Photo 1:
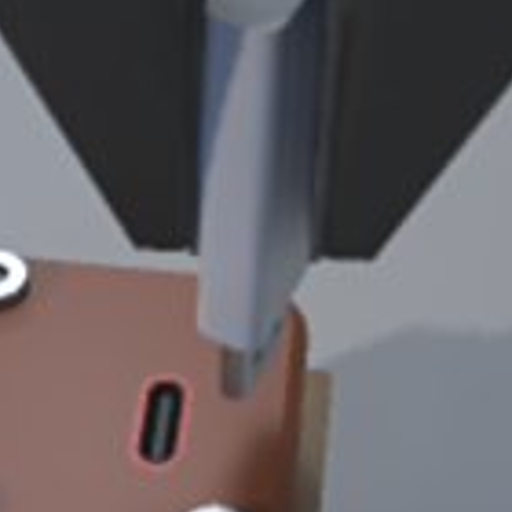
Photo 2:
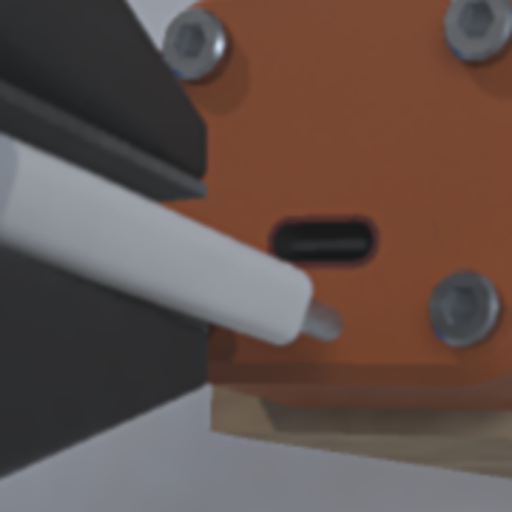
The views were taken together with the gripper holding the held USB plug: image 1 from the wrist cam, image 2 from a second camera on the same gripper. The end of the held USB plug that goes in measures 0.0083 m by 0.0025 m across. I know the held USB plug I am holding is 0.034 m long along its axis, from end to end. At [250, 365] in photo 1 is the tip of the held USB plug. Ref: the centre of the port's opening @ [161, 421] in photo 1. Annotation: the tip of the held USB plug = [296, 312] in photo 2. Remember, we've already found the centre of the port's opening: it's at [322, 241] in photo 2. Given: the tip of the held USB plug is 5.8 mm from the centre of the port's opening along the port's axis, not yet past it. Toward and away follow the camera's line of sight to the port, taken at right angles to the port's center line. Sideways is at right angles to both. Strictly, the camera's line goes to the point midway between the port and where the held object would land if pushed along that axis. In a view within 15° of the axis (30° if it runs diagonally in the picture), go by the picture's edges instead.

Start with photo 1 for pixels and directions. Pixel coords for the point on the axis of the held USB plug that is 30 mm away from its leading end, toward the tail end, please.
[268, 36]
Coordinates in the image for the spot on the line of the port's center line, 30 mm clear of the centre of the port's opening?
[158, 119]
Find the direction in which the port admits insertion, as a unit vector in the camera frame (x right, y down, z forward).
[-0.04, 0.59, 0.81]
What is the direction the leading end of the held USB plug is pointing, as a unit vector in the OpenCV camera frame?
[-0.04, 0.60, 0.80]
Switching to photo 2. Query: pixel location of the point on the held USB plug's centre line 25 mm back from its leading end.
[59, 217]
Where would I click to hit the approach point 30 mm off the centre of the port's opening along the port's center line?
[48, 101]
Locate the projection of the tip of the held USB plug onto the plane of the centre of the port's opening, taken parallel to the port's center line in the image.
[336, 327]
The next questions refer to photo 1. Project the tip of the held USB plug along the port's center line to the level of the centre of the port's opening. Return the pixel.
[247, 414]
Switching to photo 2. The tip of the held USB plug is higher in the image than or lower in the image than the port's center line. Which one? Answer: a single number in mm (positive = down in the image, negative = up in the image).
5.7
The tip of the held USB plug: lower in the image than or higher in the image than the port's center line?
lower
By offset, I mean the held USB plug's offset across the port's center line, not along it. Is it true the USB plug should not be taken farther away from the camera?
No
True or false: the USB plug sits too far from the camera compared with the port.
False
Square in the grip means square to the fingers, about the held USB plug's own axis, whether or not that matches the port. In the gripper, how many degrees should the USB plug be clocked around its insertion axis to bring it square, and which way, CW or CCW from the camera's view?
21° CCW
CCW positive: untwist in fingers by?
+21°
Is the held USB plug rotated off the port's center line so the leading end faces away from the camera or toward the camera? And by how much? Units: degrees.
away, 1°
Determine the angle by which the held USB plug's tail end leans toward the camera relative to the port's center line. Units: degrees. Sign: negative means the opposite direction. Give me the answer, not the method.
1
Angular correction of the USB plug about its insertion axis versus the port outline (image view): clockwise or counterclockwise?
counterclockwise
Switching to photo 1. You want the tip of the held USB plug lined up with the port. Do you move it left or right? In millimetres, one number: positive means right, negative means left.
-6.9
